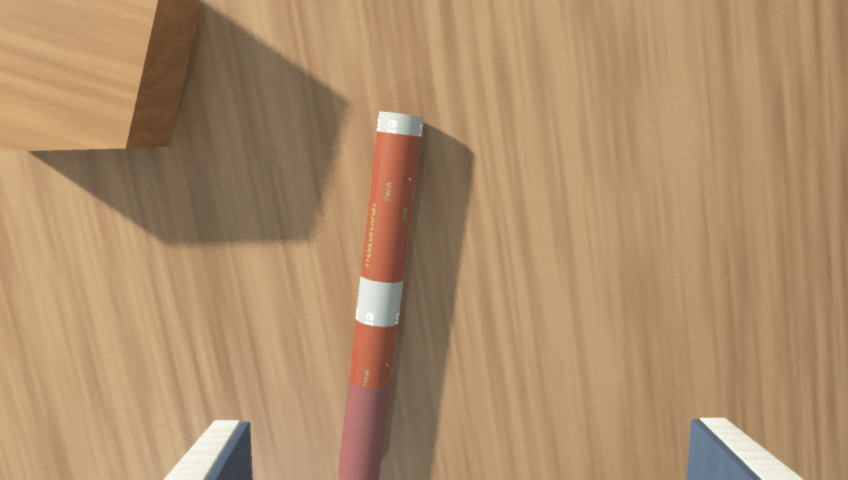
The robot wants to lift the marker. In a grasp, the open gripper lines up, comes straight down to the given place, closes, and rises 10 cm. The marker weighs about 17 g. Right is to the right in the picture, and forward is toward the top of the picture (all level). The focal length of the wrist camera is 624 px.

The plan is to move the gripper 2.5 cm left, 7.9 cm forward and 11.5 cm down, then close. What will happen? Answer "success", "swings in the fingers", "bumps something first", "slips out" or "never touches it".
success
